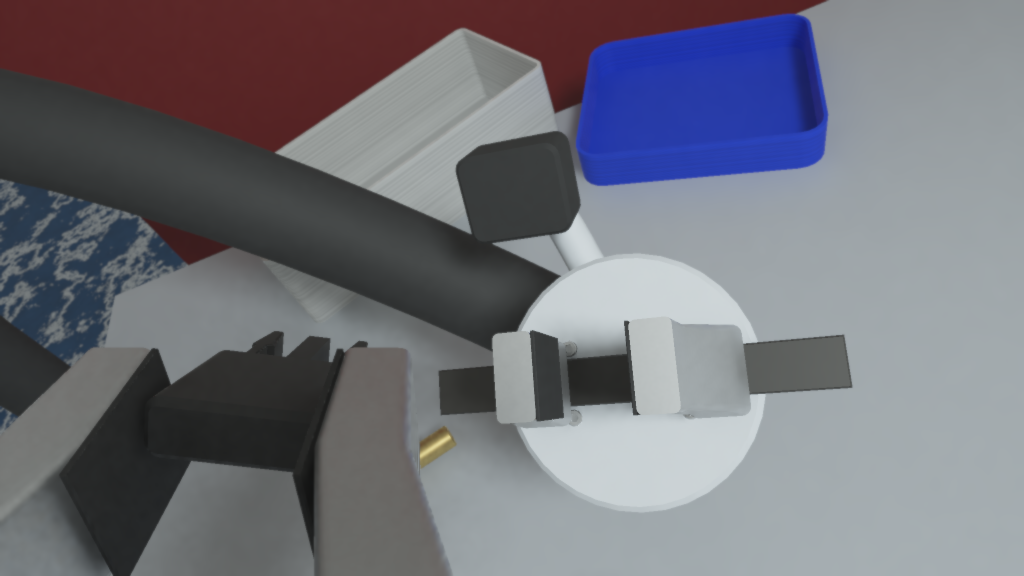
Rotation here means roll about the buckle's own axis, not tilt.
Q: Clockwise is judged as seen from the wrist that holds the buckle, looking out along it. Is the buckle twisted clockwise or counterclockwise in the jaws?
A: Clockwise
